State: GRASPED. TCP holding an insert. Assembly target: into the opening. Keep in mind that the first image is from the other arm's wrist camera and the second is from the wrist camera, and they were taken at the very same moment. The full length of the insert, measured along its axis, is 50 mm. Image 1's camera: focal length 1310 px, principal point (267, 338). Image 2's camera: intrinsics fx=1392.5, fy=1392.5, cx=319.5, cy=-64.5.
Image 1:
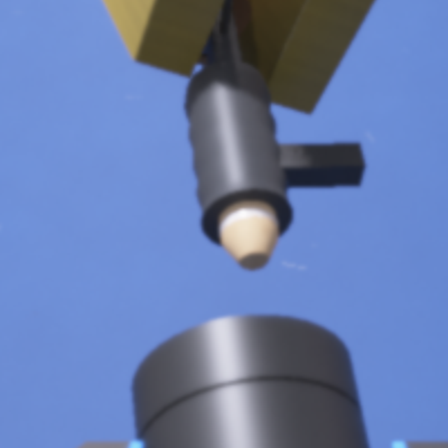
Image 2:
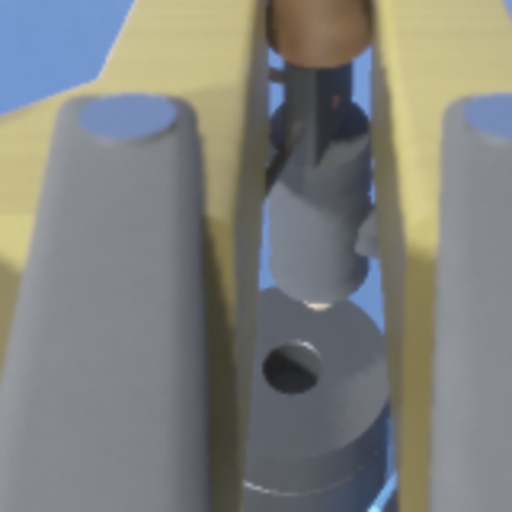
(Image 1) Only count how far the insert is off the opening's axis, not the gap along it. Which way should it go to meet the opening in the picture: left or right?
Left

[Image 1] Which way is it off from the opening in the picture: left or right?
Right
